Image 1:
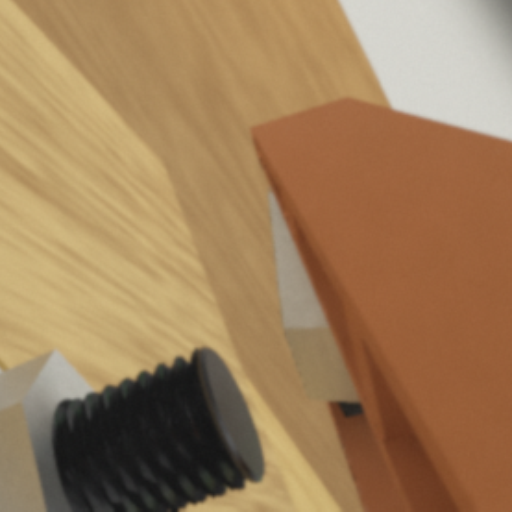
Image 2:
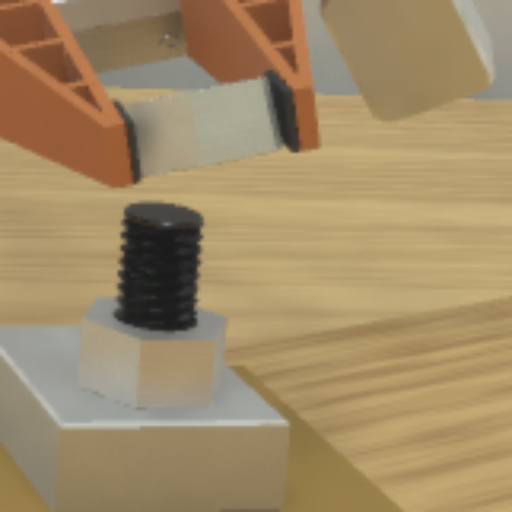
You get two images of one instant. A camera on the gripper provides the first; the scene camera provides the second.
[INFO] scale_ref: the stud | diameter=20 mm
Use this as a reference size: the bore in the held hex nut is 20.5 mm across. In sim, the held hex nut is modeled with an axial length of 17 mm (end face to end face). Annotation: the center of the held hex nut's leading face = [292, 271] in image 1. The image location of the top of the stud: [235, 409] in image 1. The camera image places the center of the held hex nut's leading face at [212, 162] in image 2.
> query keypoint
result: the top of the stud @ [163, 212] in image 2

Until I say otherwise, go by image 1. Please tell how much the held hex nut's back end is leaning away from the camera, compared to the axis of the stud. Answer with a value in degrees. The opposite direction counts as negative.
-2.0

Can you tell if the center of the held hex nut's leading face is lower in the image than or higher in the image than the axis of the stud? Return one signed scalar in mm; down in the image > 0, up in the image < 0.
-14.8

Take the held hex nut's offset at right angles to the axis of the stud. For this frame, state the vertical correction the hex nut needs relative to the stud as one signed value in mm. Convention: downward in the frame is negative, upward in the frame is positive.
-14.8 mm

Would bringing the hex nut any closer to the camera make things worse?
No

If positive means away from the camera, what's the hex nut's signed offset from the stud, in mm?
+5.4 mm

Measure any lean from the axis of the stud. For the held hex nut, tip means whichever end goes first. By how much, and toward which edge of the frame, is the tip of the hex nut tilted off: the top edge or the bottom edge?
20.1° toward the top edge

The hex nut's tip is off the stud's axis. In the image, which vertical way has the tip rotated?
Up

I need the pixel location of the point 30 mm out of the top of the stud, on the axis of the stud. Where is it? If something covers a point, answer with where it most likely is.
[432, 334]

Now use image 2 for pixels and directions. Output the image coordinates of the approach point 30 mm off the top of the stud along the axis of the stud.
[173, 90]

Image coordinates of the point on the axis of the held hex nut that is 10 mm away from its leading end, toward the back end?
[203, 120]

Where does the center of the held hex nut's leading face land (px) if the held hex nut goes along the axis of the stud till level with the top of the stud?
[206, 230]

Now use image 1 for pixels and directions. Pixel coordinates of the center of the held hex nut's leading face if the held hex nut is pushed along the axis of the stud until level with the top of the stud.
[200, 310]
